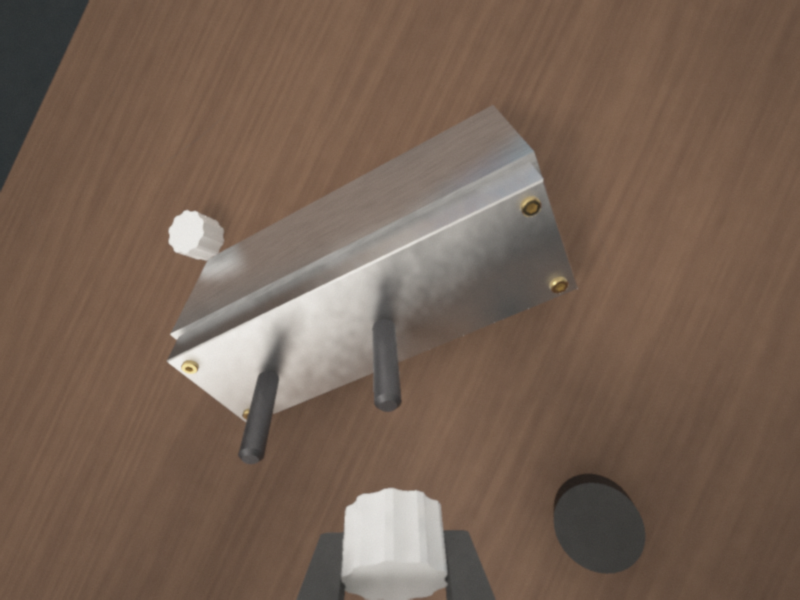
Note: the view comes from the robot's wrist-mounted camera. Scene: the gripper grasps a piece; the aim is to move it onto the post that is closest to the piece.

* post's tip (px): (388, 406)
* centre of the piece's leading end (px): (394, 513)
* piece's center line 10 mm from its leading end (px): (394, 564)
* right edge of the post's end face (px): (397, 405)
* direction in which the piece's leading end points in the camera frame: [-0.02, -0.62, 0.78]
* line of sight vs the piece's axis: 64.7°
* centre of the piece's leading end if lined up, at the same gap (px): (394, 515)
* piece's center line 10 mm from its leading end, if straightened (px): (396, 563)
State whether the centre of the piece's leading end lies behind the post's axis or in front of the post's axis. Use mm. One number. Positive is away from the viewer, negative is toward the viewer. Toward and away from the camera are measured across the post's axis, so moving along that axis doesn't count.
-1.3
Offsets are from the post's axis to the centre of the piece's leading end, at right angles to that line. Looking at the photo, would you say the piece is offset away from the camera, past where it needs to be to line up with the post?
No
